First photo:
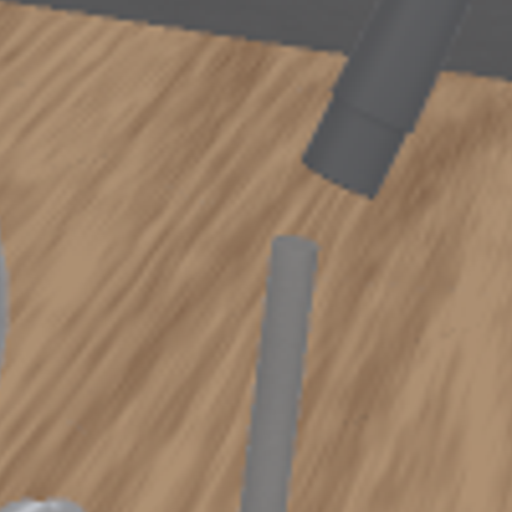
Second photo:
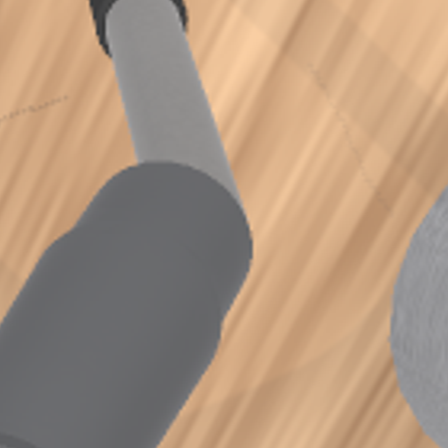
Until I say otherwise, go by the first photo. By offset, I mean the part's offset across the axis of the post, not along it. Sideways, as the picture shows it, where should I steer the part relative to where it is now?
Further left

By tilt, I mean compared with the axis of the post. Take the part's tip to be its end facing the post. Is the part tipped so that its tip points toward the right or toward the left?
Its tip points toward the left.

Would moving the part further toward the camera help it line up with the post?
No

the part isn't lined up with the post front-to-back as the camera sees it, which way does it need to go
back, away from the camera

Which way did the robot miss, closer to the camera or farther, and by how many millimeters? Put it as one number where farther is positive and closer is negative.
-3 mm

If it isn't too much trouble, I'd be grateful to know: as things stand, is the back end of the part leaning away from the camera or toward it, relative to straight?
Away

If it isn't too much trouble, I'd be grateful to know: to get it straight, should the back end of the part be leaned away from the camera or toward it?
Toward
